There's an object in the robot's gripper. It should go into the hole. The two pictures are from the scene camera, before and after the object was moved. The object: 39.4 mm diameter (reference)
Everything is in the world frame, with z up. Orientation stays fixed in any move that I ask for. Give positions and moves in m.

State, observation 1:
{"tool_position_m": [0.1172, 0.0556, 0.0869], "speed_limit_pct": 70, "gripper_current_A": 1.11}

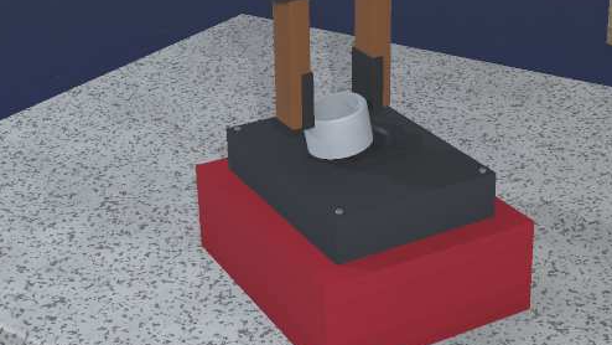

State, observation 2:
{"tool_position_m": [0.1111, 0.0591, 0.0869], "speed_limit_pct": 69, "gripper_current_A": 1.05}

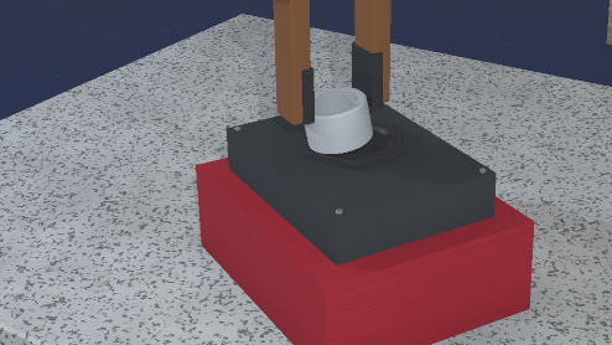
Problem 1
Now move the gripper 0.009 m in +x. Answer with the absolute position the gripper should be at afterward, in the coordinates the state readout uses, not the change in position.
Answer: [0.1201, 0.0591, 0.0869]
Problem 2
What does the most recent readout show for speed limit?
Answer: 69%
